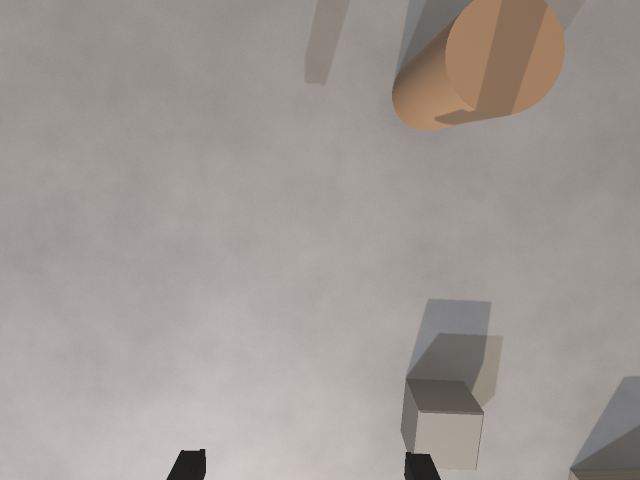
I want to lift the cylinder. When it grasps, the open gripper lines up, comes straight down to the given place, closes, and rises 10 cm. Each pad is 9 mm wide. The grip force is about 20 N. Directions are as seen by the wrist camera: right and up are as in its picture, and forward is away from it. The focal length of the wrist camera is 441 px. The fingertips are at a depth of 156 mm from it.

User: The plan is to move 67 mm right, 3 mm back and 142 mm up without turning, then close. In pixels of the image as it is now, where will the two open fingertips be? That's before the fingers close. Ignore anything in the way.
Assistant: (397, 52) and (598, 59)

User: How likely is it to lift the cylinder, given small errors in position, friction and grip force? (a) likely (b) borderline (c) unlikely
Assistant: a

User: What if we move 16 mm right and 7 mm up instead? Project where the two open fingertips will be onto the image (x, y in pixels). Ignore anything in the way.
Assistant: (252, 441) and (450, 444)

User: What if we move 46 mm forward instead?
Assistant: (232, 410) and (385, 412)

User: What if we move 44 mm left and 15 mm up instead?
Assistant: (81, 416) and (281, 419)

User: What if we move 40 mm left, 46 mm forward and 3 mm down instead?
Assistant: (145, 415) and (298, 417)

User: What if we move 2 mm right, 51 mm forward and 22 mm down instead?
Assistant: (239, 452) and (388, 454)
